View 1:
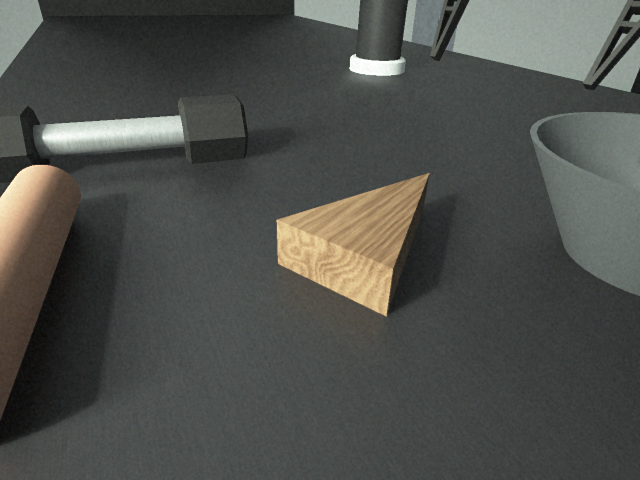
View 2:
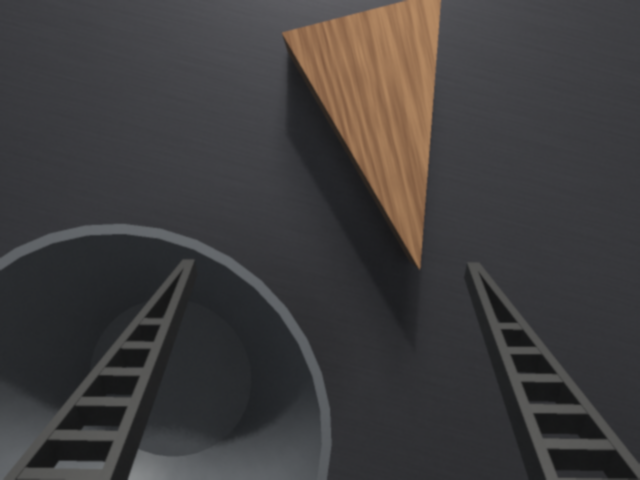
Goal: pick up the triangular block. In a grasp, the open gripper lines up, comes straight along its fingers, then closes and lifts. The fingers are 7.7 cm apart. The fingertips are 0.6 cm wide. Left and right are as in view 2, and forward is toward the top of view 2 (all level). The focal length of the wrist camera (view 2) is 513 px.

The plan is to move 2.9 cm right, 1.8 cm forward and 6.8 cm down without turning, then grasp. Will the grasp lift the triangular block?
No
